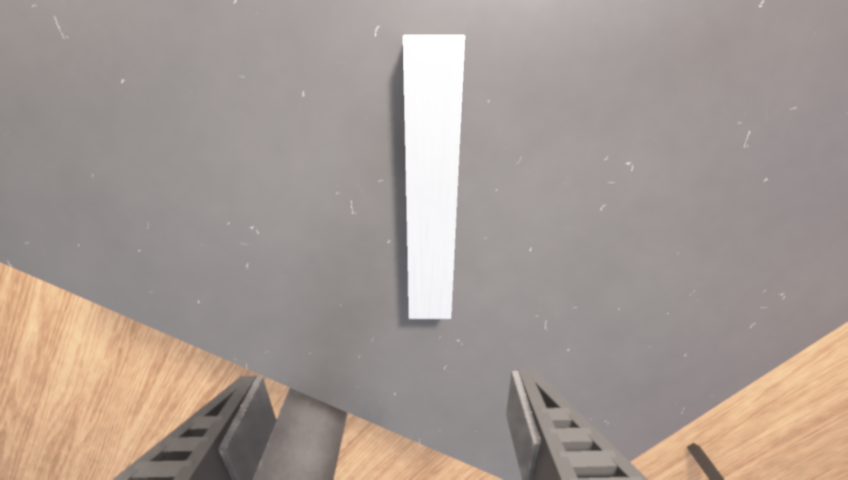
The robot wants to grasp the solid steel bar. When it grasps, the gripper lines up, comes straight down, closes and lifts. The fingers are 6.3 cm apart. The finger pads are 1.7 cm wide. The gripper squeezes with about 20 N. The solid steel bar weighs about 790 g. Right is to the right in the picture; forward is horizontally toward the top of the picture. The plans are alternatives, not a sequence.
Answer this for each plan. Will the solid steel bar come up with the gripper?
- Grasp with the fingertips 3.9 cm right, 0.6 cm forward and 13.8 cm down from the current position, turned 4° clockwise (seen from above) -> No
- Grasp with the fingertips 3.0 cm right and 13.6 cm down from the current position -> Yes
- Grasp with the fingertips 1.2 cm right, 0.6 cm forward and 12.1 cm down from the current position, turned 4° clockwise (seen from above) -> No
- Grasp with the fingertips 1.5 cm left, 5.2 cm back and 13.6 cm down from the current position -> No
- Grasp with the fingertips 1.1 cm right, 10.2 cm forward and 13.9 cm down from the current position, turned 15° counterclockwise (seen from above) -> No
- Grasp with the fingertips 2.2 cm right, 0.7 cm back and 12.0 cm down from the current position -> No
